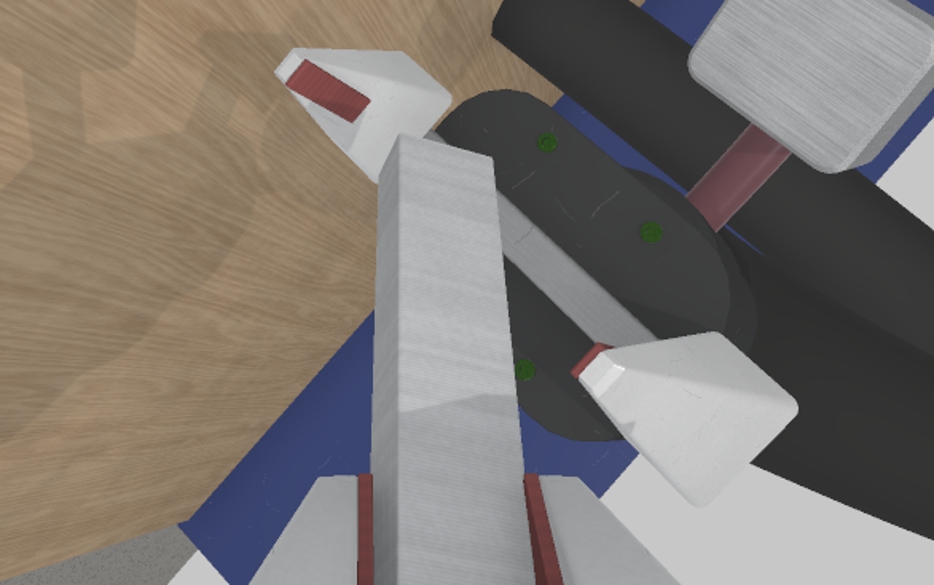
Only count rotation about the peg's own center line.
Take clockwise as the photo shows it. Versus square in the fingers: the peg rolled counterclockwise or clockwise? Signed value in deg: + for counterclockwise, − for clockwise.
-19
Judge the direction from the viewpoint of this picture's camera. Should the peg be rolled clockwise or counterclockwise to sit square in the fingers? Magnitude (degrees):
19° counterclockwise
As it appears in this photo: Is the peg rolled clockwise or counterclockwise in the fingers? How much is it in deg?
19° clockwise
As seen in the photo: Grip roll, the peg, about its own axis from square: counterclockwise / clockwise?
Clockwise
